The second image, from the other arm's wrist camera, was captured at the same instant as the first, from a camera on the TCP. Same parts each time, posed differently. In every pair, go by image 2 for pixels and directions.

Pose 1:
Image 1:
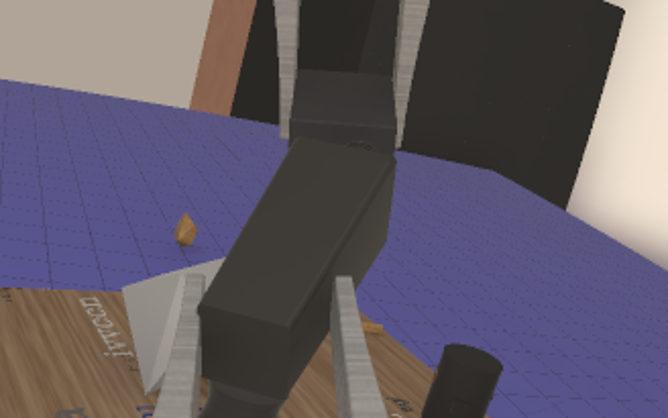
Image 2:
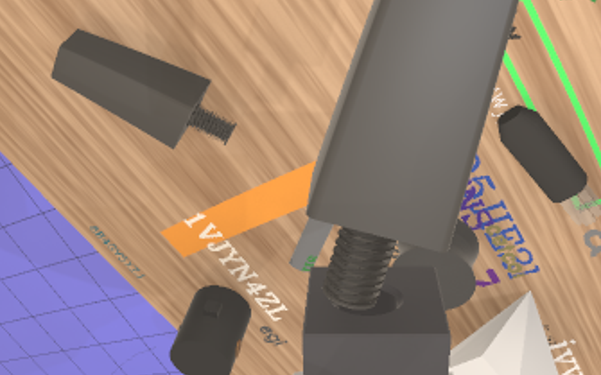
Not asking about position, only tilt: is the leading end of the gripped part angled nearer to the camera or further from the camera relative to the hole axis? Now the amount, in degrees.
0°

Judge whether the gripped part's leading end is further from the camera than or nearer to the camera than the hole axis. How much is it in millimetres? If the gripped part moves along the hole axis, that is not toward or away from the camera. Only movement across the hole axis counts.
Nearer, 6 mm
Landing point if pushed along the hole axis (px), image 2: (349, 314)

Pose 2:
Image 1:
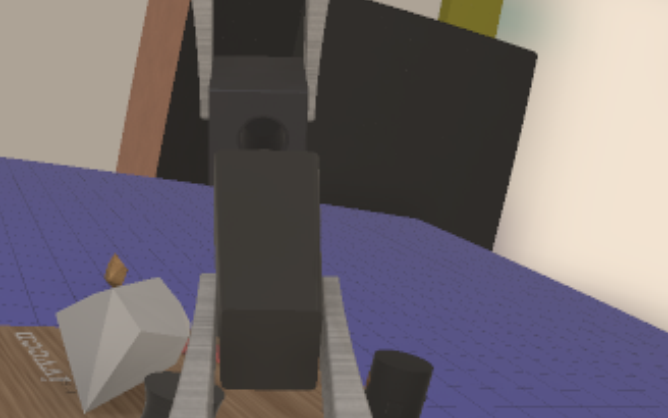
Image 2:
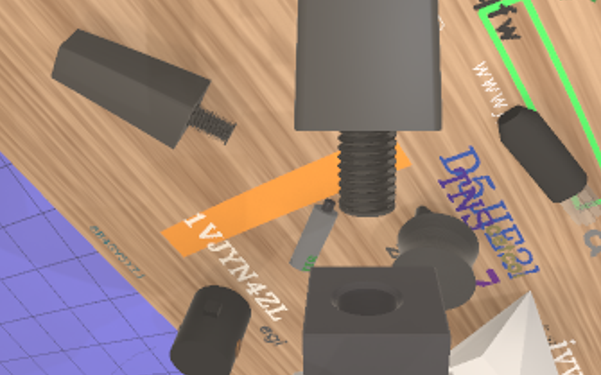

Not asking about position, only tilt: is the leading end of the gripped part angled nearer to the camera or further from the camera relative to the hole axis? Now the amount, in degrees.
0°

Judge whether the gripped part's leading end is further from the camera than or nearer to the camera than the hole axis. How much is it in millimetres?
0 mm
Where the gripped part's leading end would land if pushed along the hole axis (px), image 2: (366, 297)

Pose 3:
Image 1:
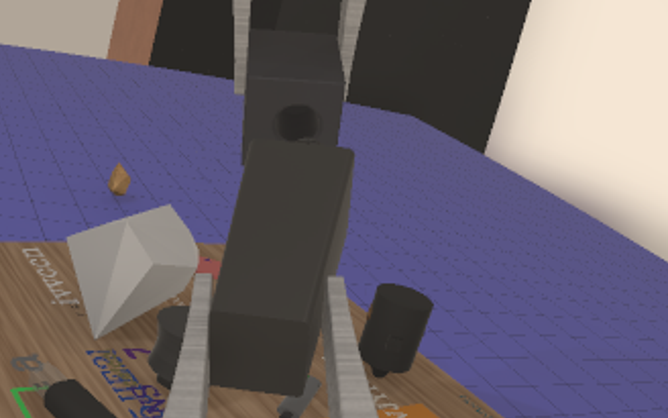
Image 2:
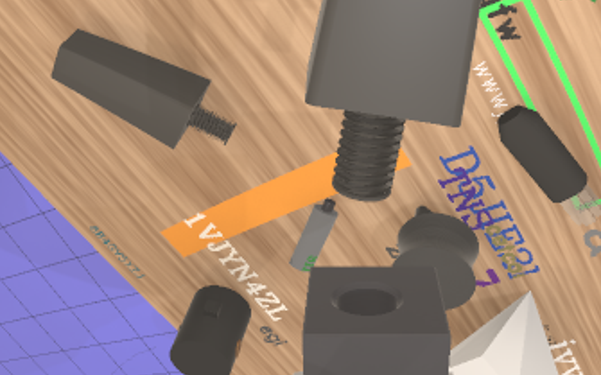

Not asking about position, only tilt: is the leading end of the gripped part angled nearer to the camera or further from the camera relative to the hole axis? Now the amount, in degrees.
Further, 5°

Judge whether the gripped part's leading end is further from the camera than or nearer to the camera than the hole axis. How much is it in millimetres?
Nearer, 5 mm
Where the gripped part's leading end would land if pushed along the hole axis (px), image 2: (360, 310)

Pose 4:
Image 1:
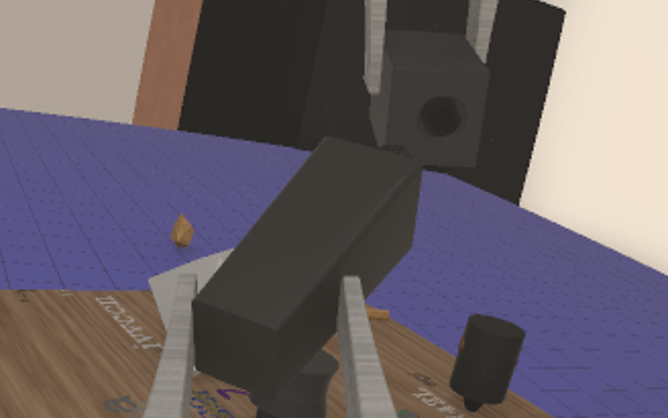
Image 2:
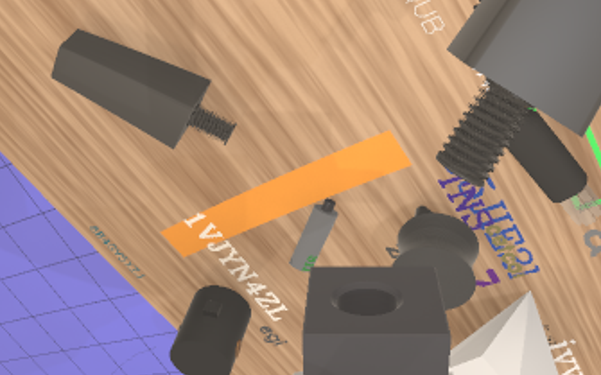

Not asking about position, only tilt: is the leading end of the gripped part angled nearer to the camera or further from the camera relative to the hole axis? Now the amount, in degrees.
Nearer, 6°

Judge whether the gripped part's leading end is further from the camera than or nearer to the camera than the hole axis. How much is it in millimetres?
Further, 2 mm
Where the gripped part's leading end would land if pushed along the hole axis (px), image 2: (450, 296)

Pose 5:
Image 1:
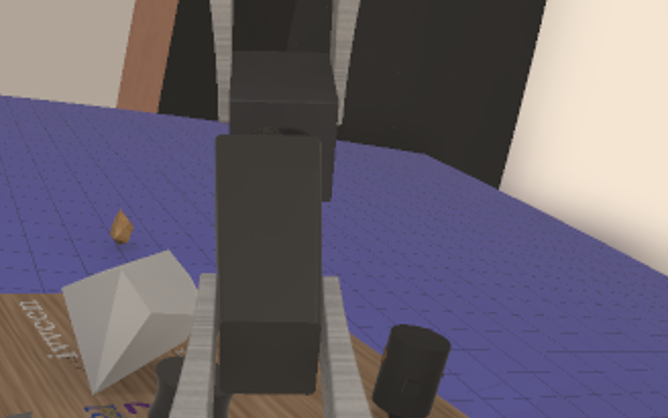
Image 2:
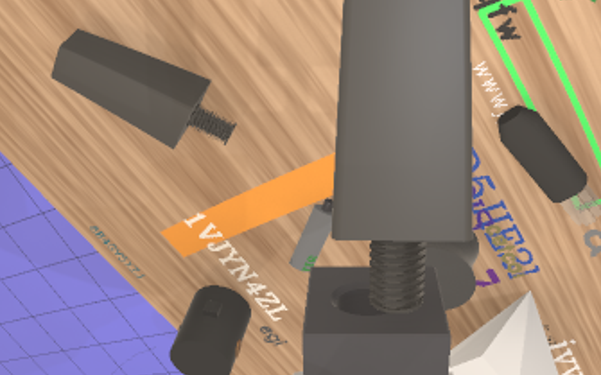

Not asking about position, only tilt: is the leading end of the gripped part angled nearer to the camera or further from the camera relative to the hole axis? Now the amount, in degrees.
0°

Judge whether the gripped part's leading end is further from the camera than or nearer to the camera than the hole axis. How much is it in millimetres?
Nearer, 2 mm
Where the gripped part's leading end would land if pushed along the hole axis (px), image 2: (396, 302)

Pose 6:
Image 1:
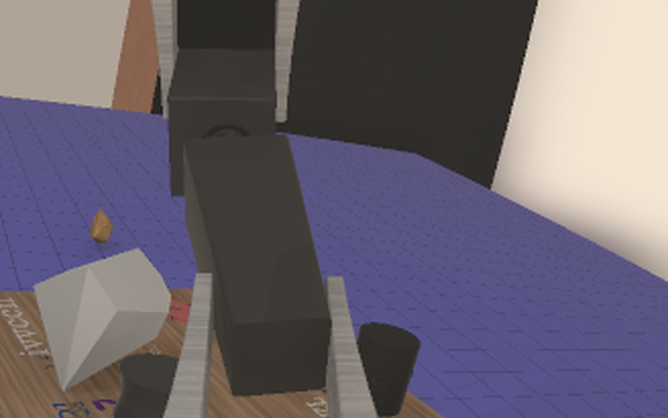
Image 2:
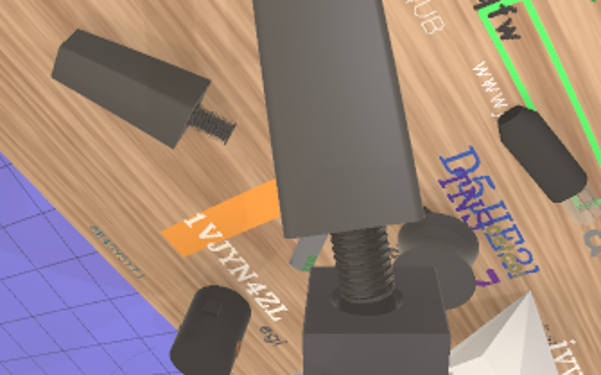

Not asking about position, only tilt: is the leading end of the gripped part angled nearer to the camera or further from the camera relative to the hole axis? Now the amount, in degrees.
0°

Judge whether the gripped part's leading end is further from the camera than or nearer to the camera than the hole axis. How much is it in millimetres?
Nearer, 2 mm
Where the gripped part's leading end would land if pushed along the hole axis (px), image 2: (367, 302)
